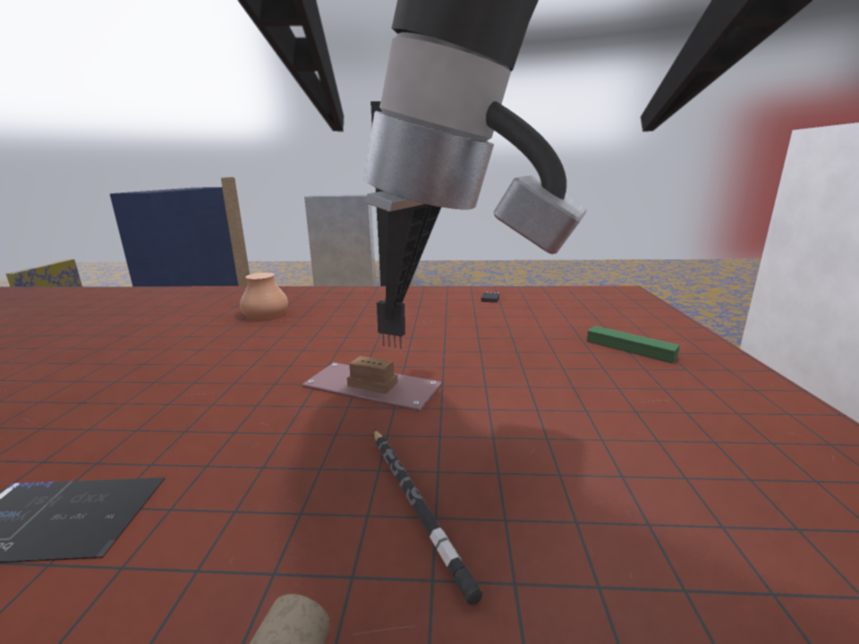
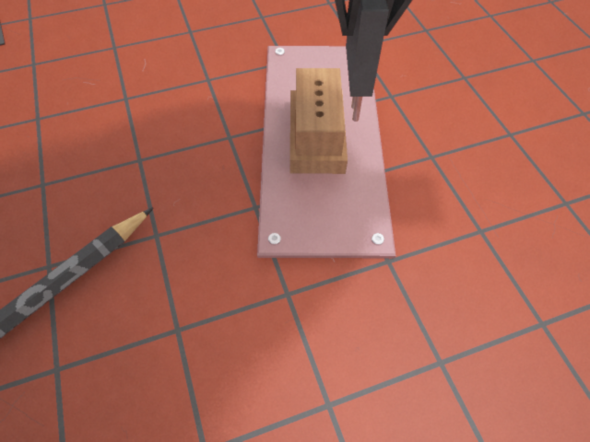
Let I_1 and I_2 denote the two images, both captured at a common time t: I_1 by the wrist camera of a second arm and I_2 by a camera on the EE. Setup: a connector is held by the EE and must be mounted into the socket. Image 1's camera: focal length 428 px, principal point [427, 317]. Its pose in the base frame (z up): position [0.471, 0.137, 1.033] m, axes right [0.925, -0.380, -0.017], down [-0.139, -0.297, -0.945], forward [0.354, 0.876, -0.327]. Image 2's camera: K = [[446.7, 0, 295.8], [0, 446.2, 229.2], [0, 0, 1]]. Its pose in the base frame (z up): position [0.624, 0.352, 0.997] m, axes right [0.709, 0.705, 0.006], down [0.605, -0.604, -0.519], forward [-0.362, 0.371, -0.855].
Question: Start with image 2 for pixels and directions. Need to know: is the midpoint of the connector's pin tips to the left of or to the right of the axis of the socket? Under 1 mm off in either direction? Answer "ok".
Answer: Right
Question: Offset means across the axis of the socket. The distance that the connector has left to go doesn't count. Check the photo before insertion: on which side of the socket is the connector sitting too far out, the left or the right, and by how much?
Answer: The right, 11.3 mm
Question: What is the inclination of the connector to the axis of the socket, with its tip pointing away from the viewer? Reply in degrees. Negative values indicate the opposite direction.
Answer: 1
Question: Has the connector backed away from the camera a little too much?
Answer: No
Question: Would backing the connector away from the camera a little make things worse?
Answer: No
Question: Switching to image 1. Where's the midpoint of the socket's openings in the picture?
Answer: [371, 362]
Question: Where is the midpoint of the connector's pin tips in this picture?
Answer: [392, 346]
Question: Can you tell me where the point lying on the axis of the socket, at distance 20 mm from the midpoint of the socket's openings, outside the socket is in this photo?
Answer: [369, 339]
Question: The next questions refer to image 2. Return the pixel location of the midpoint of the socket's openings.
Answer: [319, 97]
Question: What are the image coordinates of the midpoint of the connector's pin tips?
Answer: [353, 100]
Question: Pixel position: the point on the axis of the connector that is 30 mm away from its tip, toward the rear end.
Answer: [367, 9]
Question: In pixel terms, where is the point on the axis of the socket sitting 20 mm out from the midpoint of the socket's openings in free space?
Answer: [322, 47]
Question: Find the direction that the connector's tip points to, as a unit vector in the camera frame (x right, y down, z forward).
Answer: [0.00, 0.51, 0.86]
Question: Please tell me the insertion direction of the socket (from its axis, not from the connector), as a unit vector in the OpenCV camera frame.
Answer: [-0.01, 0.52, 0.85]
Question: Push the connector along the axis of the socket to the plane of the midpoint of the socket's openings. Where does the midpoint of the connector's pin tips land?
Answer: [349, 128]
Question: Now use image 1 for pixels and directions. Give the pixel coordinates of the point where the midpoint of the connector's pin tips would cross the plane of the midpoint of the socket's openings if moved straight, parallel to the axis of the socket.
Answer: [392, 360]
